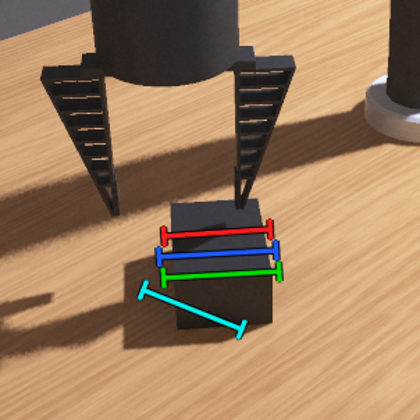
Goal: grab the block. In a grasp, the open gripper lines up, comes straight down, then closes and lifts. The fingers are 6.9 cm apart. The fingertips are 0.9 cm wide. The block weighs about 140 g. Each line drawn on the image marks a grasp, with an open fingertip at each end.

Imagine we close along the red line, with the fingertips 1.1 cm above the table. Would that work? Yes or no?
Yes
